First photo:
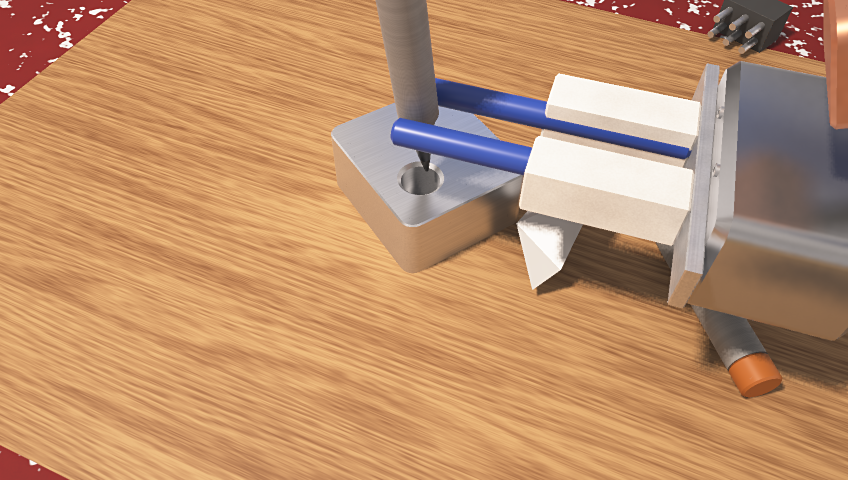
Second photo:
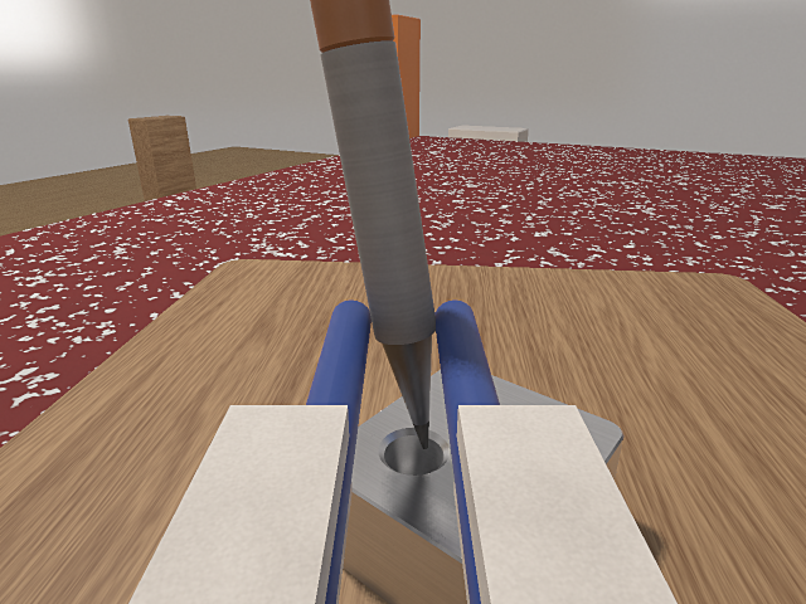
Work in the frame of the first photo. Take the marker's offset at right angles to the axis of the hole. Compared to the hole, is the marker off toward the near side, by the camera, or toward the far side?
Toward the far side, 3 mm.

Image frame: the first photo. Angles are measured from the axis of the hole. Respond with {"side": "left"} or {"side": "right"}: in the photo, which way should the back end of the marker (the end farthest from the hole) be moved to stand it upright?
{"side": "right"}

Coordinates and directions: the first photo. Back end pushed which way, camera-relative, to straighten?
Away from the camera.

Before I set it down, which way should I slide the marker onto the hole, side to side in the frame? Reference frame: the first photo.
Left
